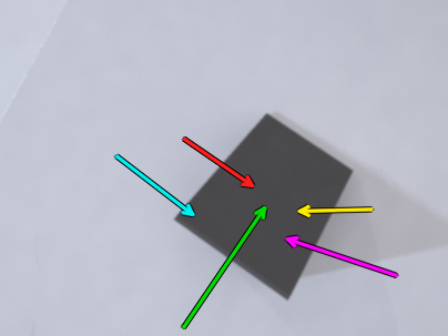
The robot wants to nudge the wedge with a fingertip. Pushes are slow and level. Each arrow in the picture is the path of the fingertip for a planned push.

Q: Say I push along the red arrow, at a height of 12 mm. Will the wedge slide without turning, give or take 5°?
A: No
